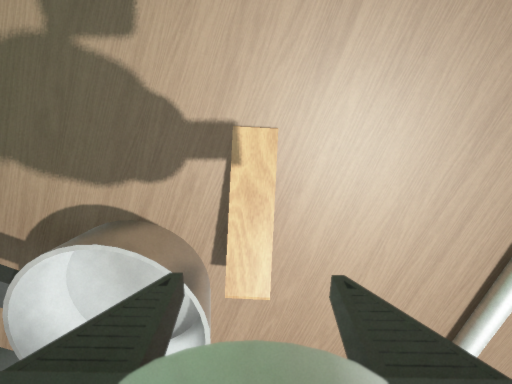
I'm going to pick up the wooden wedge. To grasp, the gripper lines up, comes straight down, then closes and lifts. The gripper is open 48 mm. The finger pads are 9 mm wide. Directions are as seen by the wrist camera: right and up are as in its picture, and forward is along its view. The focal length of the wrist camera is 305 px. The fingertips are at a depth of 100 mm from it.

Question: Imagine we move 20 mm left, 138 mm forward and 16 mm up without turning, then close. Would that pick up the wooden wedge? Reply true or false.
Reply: false
